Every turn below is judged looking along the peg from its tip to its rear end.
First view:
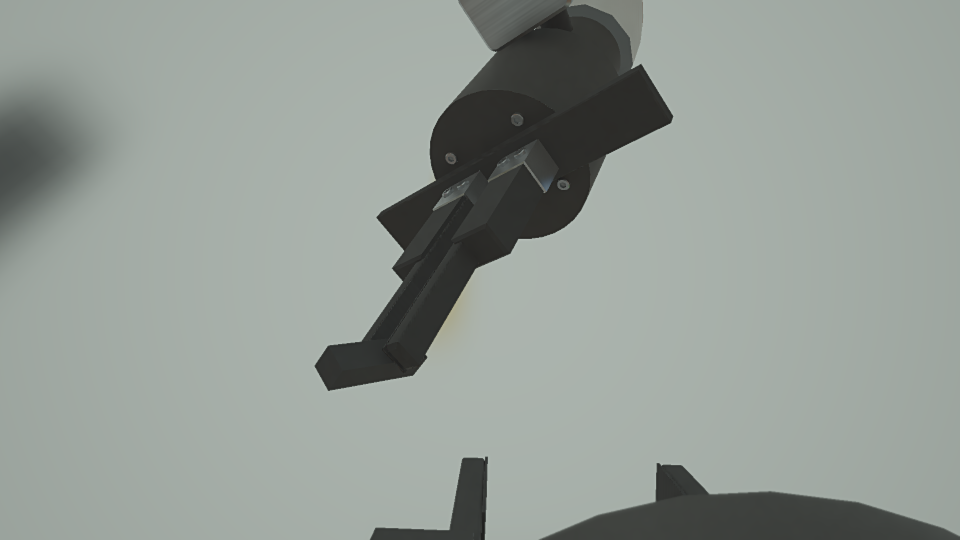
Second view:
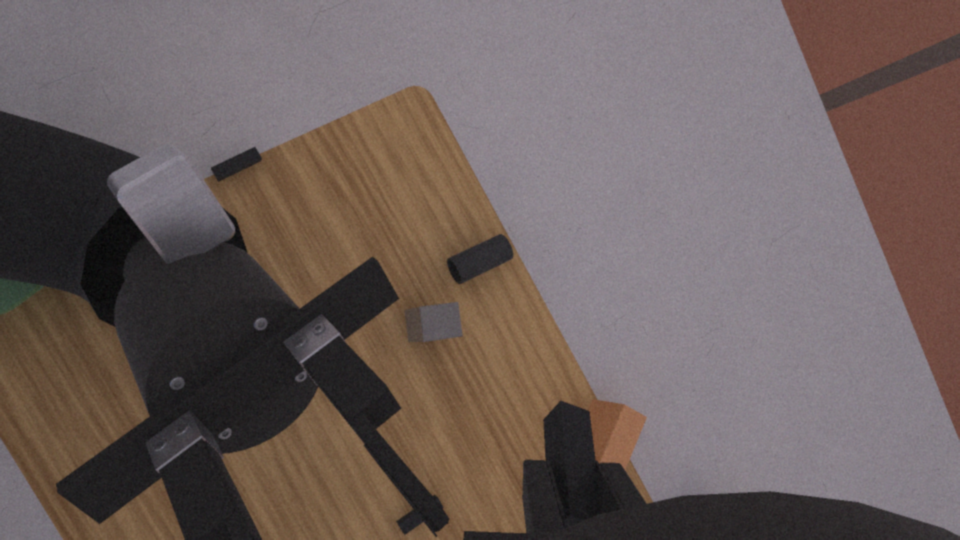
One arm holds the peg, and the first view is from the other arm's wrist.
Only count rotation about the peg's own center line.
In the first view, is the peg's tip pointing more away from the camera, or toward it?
toward
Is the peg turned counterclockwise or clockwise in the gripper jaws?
counterclockwise
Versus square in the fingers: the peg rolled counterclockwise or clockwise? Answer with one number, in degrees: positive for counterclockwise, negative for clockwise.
+27
